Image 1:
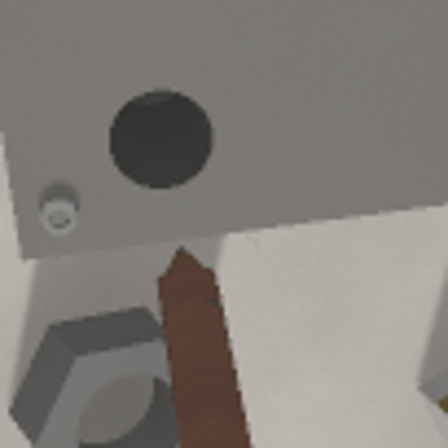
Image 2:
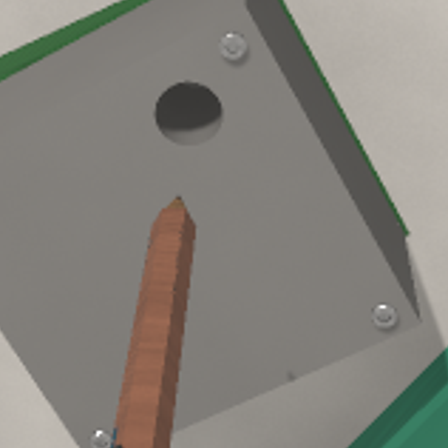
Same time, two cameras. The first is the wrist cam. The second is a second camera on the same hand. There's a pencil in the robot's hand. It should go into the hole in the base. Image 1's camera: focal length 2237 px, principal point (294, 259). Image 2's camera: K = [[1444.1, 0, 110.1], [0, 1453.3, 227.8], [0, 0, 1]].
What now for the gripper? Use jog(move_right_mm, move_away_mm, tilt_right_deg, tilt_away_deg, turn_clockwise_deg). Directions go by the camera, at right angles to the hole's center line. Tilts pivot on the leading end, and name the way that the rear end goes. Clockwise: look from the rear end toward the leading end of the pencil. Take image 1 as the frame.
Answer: jog(0.0, 0.6, 0, 0, 0)
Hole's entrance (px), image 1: (161, 140)
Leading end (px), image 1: (180, 249)
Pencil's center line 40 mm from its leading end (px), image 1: (209, 415)
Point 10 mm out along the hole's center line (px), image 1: (166, 167)
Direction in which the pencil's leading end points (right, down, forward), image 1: [-0.11, -0.38, 0.92]
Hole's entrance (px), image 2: (188, 114)
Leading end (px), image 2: (178, 197)
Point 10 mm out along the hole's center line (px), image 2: (185, 133)
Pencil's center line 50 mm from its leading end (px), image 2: (155, 347)
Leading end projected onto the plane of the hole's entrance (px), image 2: (190, 116)
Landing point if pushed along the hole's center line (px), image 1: (160, 135)
